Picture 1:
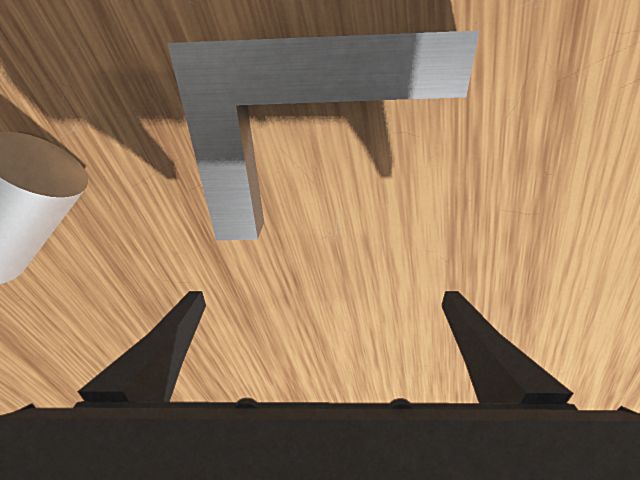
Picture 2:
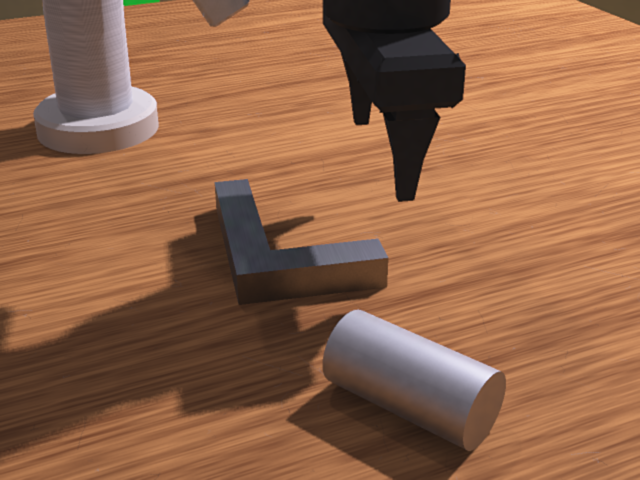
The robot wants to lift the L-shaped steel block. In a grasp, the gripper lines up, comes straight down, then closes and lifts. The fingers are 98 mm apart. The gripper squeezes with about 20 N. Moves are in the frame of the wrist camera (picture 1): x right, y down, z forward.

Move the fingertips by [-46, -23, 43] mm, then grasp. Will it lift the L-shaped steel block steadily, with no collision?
No

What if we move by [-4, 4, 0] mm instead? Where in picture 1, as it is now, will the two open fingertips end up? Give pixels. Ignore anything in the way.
[194, 306] and [432, 307]

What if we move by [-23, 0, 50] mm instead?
[198, 280] and [366, 280]

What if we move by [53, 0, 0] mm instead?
[334, 297] and [574, 298]

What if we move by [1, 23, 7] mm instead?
[212, 347] and [438, 348]
